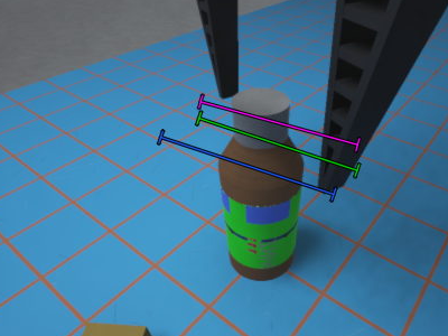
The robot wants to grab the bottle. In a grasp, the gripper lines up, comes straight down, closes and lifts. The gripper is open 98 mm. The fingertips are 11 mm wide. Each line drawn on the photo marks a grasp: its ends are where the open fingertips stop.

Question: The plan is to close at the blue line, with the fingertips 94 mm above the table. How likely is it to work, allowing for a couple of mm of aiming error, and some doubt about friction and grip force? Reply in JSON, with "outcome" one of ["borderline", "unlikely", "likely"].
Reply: {"outcome": "unlikely"}
